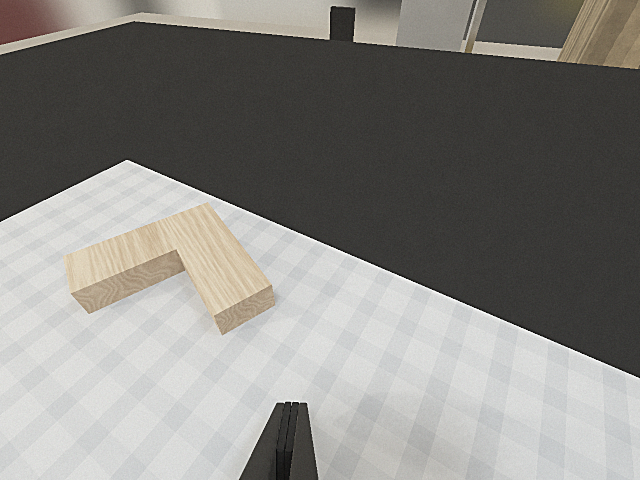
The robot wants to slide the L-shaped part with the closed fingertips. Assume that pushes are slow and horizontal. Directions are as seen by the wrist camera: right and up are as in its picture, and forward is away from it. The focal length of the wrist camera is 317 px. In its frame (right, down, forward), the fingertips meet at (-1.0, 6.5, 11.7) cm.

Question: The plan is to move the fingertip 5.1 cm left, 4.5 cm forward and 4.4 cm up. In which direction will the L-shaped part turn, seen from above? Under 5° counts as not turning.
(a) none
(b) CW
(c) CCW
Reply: a

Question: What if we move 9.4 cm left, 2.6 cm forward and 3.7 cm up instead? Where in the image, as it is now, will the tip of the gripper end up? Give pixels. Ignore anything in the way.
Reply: (89, 300)

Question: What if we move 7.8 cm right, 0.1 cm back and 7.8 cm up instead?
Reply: (503, 205)
